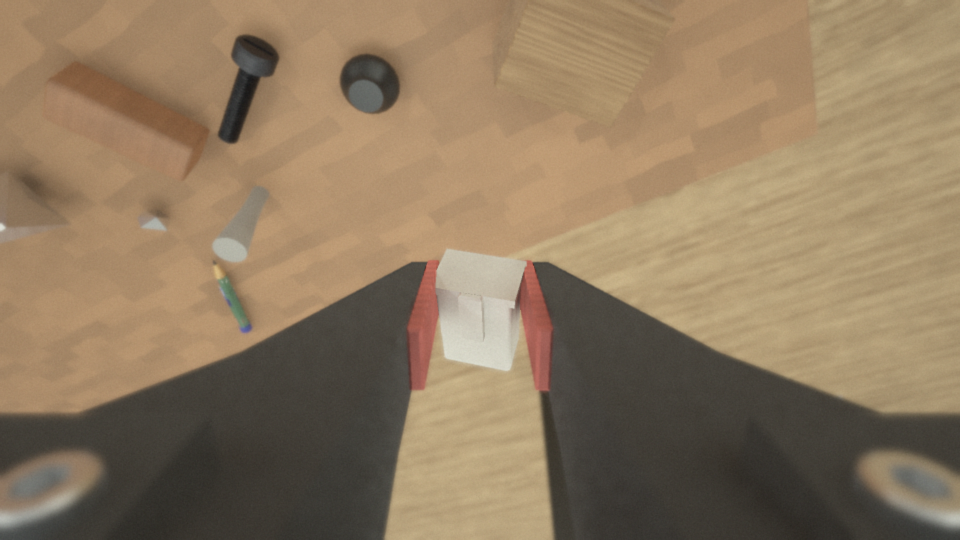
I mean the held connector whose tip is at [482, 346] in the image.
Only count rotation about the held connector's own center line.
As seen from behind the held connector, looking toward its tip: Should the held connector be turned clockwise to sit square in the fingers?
no
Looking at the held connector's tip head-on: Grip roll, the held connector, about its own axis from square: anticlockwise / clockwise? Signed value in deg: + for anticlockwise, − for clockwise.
+15
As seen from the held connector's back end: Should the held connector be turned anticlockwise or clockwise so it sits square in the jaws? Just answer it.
anticlockwise
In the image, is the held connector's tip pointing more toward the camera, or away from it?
away
